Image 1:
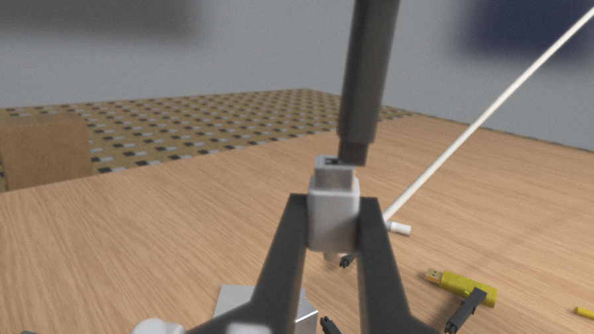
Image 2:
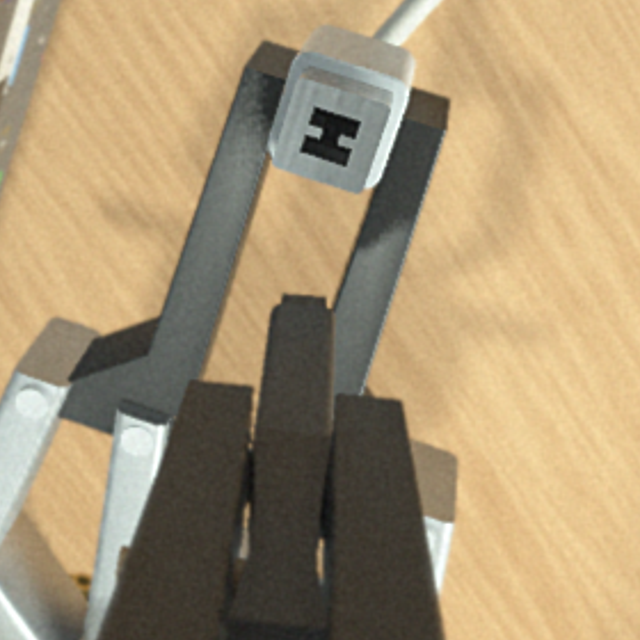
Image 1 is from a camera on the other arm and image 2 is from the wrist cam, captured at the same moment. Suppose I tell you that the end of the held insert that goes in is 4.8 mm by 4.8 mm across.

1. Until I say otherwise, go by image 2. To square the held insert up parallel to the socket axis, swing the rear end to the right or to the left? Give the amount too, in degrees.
left, 5°
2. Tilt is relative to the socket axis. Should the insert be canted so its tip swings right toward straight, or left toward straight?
Right
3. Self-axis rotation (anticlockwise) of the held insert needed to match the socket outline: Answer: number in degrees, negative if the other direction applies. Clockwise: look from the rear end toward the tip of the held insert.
-13
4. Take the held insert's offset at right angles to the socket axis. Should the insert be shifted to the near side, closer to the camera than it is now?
Yes
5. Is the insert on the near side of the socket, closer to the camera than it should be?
No
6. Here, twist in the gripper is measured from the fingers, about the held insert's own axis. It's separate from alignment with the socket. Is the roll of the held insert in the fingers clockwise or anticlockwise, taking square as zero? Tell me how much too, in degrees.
0°
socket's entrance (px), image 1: [334, 161]
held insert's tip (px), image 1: [350, 162]
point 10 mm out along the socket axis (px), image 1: [336, 124]
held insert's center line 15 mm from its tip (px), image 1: [362, 90]
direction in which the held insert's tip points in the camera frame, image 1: [-0.10, 0.93, 0.37]
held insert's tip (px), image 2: [302, 314]
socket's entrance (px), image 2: [330, 136]
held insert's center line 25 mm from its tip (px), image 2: [293, 430]
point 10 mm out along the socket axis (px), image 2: [319, 162]
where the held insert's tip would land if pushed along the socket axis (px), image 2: [310, 291]
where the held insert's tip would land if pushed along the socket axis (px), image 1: [348, 190]
